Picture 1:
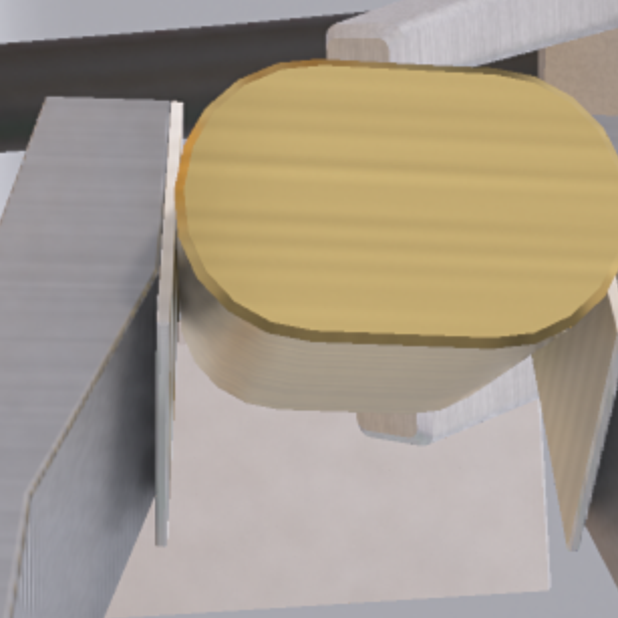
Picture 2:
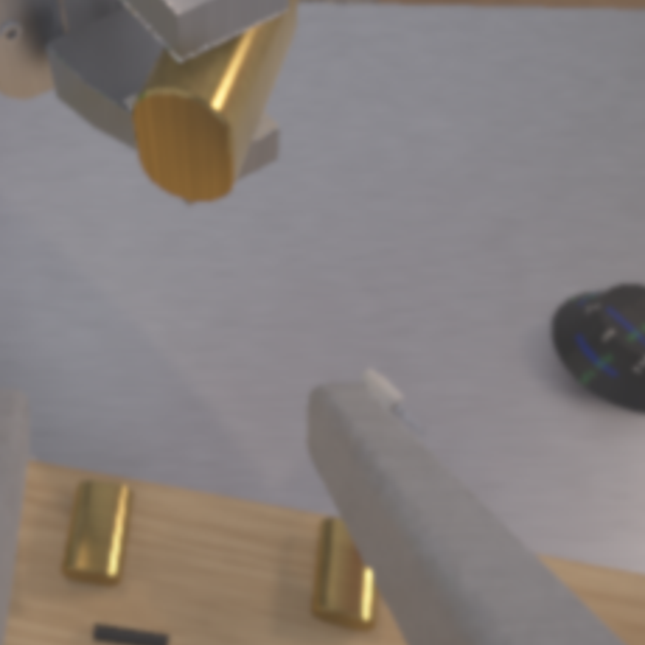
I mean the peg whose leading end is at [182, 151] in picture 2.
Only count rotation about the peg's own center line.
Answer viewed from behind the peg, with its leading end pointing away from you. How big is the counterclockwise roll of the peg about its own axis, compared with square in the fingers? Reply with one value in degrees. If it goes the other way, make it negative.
-1
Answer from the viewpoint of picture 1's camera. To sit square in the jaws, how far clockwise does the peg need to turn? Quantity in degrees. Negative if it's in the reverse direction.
-1
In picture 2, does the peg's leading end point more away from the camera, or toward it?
Toward
